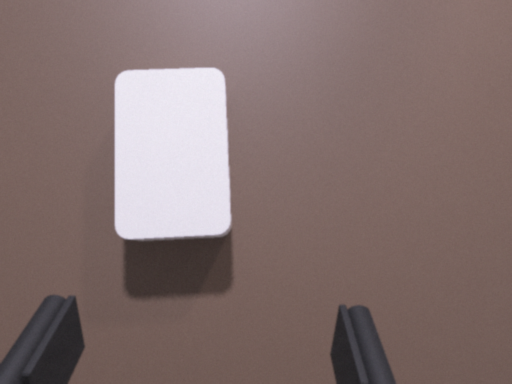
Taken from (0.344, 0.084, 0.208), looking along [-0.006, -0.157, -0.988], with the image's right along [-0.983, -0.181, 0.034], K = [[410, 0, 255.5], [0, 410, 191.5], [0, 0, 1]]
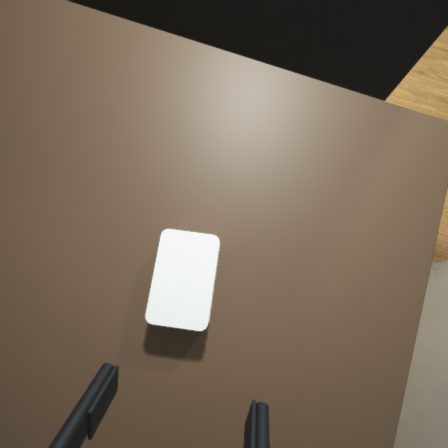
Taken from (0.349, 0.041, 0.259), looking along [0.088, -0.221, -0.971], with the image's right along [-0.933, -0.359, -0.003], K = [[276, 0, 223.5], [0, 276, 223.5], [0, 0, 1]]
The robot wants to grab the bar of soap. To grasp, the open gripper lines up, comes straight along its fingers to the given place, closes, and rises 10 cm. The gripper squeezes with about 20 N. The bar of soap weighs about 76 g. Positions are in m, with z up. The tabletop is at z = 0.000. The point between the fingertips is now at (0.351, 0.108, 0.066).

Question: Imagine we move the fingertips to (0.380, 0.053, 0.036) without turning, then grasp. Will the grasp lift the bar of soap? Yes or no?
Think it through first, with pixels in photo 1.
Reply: Open fingertips: (73, 165) and (271, 173)
Their height above the table: 0.036 m
Way in: clear.
Between the pads: nothing. They close 0.007 m short of it.
Answer: No

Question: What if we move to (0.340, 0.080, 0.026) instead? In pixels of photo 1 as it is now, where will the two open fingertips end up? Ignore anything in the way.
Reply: (156, 244) and (347, 251)

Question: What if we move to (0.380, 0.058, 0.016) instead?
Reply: (86, 183) and (265, 190)

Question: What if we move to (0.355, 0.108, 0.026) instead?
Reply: (106, 304) and (303, 311)
